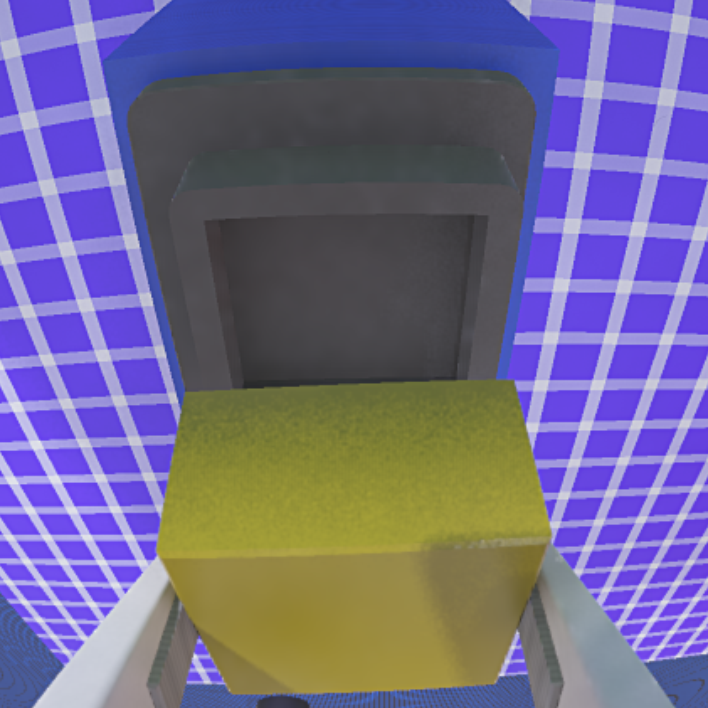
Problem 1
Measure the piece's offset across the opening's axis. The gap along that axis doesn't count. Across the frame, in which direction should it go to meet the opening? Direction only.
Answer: left
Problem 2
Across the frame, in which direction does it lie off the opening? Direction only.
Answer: right
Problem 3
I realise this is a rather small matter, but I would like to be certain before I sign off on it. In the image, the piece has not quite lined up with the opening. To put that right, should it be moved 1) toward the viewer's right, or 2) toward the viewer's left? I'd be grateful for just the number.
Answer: 2
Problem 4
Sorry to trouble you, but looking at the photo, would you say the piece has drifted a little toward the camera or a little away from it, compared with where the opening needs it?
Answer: away
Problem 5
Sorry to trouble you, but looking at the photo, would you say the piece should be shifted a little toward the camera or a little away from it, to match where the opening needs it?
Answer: toward
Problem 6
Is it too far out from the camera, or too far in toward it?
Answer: Too far out from the camera, 1 mm.
